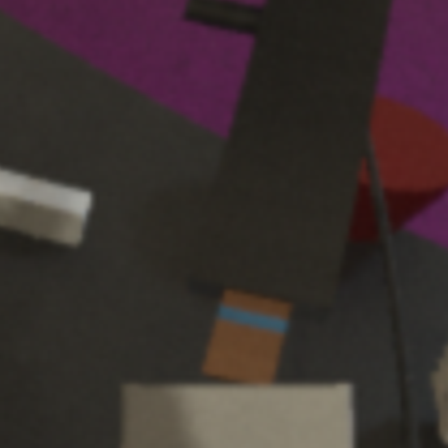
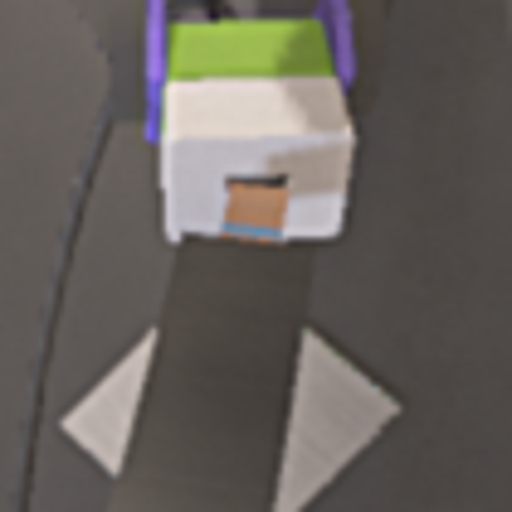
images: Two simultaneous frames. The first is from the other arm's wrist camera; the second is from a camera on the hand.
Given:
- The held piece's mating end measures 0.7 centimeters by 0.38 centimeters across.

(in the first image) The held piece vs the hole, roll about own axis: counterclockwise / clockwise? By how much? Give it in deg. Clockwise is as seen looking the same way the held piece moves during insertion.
Can't tell exactly from this view: somewhere between 11° clockwise and 18° counterclockwise. I'd look again from closer, or from another side.
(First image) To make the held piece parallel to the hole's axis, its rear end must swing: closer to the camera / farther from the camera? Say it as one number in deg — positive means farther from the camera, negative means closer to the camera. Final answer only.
-6
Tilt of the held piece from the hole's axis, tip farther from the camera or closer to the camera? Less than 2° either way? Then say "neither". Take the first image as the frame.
Closer
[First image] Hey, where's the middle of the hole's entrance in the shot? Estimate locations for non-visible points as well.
(237, 391)
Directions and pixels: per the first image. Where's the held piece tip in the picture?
(235, 382)
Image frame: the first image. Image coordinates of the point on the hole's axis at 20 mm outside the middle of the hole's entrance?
(237, 210)
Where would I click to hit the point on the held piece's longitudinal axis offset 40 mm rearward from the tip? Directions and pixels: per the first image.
(315, 60)
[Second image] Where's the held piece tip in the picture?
(260, 196)
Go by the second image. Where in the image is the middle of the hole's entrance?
(257, 190)
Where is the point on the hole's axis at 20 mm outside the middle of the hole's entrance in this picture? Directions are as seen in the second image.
(276, 319)
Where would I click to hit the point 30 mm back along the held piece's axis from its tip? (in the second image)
(216, 413)
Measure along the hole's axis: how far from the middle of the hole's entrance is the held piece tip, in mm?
1 mm
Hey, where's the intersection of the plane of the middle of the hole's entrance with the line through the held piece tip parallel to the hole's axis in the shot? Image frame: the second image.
(259, 190)
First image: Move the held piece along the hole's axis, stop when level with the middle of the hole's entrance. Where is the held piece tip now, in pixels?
(235, 391)
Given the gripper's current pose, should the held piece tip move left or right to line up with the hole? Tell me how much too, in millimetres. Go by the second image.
0 mm
